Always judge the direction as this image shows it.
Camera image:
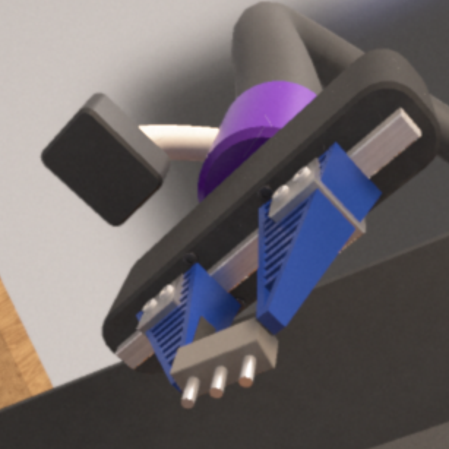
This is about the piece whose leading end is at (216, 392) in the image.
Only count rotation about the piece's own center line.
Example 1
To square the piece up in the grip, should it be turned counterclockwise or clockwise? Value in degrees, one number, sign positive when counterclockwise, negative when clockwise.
16

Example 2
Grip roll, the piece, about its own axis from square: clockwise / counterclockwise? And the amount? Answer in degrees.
16° clockwise
